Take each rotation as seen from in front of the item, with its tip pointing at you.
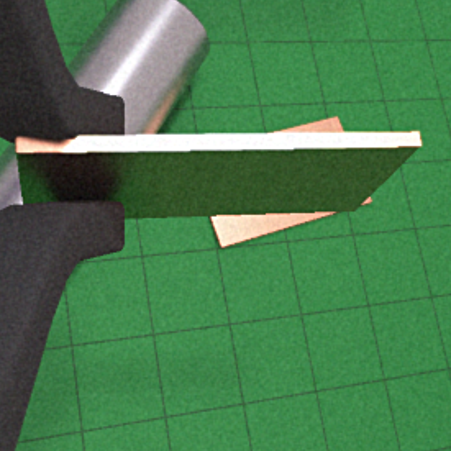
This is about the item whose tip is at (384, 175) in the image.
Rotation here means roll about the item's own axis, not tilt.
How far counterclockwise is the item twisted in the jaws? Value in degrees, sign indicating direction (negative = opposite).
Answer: -20
